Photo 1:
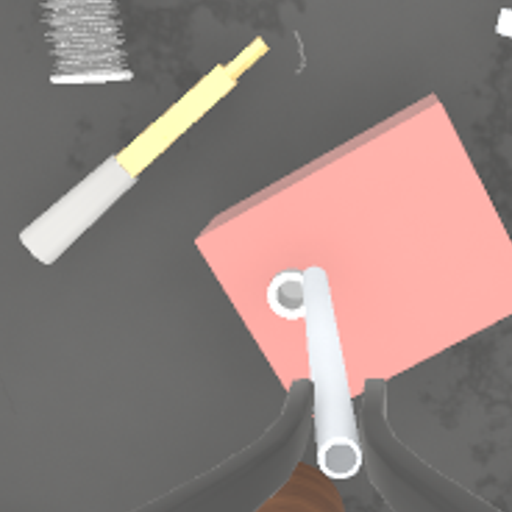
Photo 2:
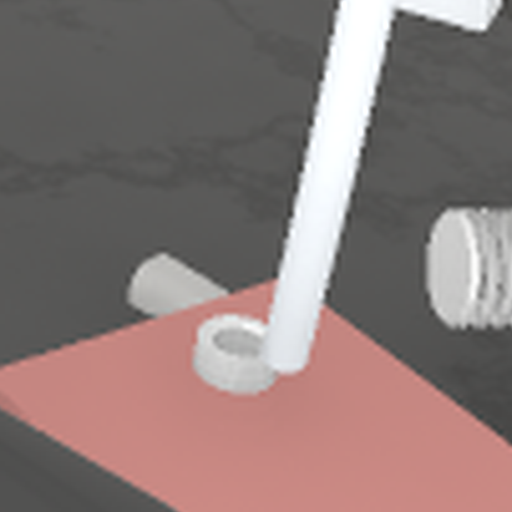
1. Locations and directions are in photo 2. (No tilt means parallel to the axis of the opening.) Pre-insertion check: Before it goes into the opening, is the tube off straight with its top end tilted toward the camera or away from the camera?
Its top end is tilted 5° toward the camera.
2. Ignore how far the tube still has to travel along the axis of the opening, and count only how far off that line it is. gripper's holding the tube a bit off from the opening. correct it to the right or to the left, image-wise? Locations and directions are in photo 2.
to the left
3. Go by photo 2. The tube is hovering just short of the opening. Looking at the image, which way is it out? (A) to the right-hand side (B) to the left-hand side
A
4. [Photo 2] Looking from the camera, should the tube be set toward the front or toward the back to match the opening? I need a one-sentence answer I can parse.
It should be set toward the back.
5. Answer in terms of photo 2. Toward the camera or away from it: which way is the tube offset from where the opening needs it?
Toward
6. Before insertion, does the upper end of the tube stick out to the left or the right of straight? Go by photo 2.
right
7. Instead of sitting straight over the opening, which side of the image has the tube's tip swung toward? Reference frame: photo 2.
Left
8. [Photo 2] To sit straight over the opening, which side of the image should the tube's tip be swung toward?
Right
